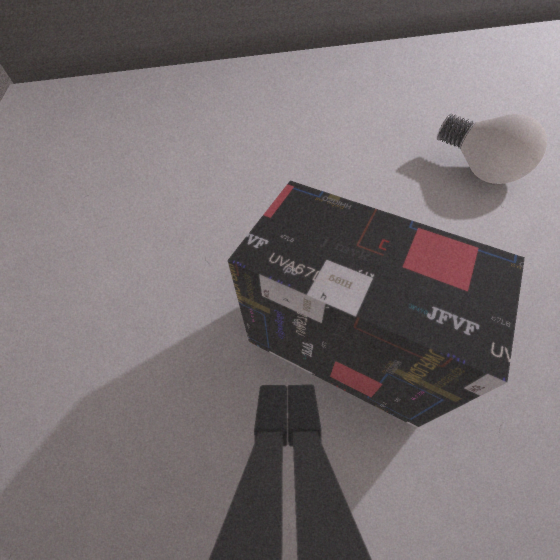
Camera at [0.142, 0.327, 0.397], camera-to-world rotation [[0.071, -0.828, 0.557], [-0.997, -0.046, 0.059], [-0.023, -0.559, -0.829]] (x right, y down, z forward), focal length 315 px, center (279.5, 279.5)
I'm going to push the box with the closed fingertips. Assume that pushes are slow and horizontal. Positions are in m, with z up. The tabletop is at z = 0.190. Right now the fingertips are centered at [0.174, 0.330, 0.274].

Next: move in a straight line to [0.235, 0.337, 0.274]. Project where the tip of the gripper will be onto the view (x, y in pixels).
[279, 262]

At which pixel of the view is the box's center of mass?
[356, 309]

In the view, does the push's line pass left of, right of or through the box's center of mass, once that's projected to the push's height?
Left of it

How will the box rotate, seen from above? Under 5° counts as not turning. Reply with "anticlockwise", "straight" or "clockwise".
clockwise

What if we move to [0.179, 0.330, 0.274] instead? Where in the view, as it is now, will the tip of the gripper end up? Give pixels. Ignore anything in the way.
[287, 378]

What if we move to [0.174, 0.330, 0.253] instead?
[287, 405]

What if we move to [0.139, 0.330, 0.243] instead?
[282, 501]

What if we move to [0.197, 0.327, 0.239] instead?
[294, 363]
